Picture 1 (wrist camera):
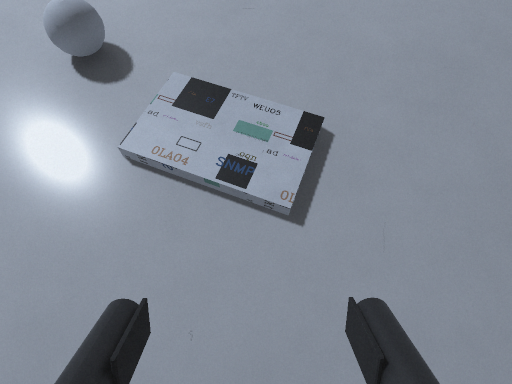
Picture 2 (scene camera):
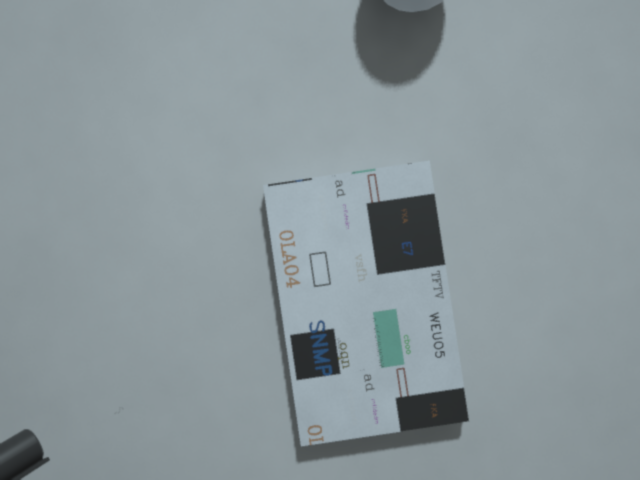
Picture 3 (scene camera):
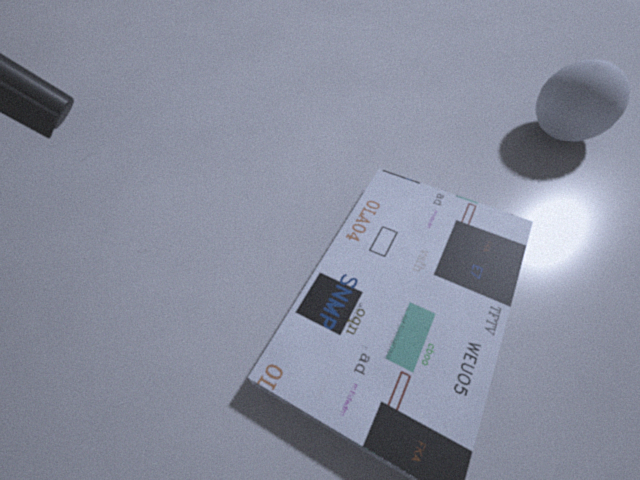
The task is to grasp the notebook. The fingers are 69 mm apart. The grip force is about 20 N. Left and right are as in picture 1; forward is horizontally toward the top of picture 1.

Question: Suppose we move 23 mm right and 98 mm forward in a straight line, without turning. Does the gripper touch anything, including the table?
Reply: No
